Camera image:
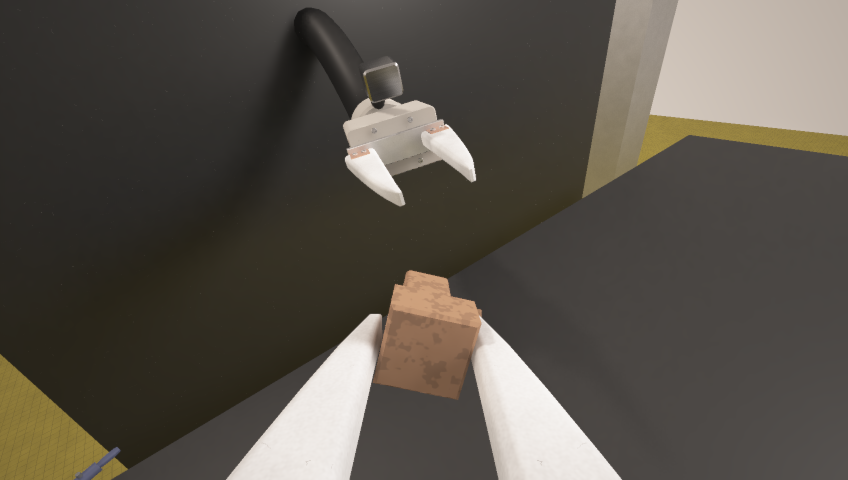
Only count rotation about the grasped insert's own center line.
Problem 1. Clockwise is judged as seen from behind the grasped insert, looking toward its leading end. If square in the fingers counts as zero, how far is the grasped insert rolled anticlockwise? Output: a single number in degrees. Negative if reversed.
-13

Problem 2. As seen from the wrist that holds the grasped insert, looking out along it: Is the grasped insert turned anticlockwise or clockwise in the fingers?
Clockwise
